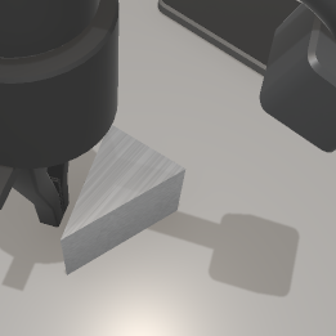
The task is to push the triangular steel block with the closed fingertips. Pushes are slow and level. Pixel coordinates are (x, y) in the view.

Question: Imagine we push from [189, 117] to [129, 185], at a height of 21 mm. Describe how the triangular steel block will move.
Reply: It slides along with almost no turn.
